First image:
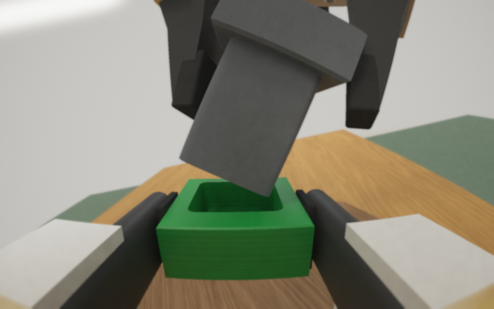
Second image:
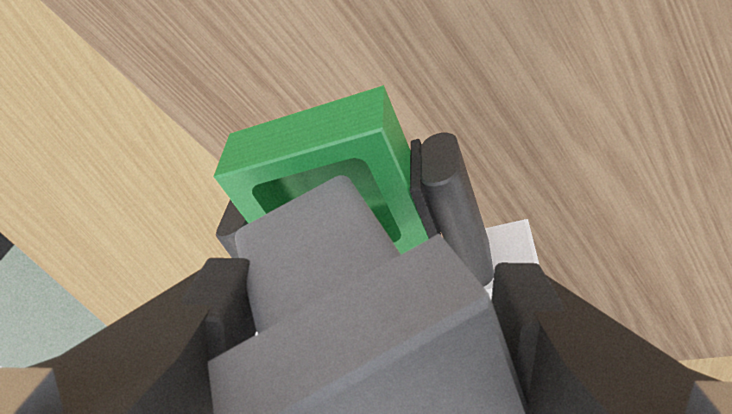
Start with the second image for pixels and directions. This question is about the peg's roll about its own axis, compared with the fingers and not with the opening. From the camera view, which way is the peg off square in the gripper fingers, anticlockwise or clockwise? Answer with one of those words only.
anticlockwise
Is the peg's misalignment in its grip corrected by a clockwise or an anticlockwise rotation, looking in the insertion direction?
Clockwise
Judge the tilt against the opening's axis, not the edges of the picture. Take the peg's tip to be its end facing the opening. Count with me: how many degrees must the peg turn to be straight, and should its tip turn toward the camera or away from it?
15.9 degrees, toward the camera.
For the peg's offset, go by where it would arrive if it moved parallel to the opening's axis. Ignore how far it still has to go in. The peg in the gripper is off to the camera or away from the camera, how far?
Away from the camera, 1.7 mm.
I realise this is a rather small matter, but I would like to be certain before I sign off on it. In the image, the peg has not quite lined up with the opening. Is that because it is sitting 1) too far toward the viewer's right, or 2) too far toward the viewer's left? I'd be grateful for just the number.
2
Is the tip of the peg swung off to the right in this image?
No.
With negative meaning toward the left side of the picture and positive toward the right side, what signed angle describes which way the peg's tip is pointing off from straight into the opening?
-19.5°
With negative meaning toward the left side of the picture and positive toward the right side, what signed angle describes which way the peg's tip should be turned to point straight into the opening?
+19.5°
